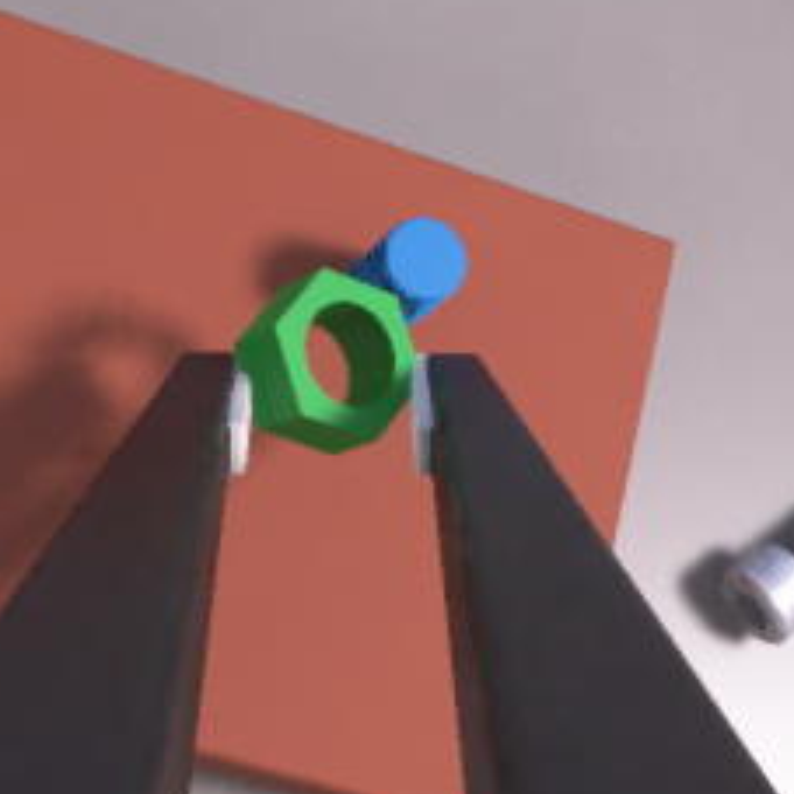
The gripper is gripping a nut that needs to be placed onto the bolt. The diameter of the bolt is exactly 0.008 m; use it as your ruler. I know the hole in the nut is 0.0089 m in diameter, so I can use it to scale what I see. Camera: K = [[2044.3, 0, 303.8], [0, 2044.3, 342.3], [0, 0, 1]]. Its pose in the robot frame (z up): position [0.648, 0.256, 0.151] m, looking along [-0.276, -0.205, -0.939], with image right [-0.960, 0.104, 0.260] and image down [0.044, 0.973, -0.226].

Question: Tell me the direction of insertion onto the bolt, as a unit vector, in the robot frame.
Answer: [0.00, 0.00, -1.00]

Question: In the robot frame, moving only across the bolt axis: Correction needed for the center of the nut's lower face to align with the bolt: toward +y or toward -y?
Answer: -y

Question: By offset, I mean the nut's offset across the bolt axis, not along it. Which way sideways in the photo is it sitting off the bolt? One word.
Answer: left

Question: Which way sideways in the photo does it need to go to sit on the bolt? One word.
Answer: right

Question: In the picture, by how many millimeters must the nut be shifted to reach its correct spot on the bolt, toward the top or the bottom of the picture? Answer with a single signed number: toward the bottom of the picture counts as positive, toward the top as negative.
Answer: -12.1 mm

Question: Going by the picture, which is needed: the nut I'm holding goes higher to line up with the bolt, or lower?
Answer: higher

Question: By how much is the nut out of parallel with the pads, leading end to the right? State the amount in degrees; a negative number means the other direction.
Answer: -34

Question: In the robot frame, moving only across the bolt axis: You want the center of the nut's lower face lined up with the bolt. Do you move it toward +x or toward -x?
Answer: -x

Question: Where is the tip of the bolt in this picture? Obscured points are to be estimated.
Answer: (426, 258)

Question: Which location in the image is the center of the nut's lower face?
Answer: (305, 372)

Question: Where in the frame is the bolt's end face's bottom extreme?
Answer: (427, 299)

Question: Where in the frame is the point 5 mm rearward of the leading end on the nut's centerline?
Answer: (338, 358)

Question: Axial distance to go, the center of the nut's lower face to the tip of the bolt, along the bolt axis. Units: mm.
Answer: 4.4 mm

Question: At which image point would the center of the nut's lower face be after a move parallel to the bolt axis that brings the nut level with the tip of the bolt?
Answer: (291, 383)
